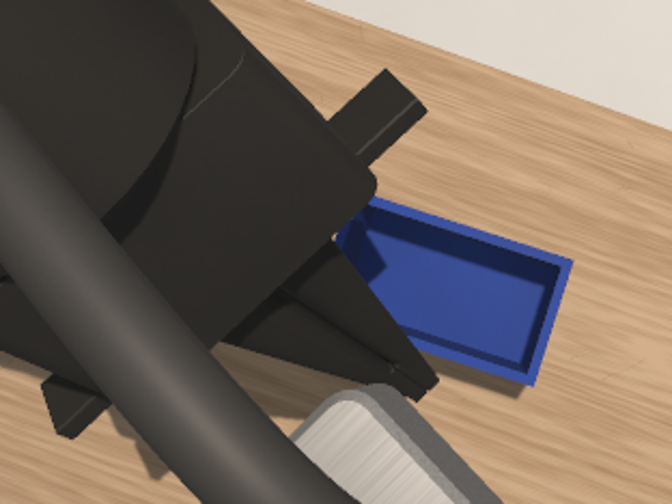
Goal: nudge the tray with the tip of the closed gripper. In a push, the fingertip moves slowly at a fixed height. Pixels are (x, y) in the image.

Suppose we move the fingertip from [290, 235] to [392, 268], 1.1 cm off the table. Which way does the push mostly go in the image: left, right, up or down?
right

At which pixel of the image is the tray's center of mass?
[447, 287]

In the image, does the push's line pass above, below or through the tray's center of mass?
Through it

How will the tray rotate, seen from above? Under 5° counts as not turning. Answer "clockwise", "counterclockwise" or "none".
none
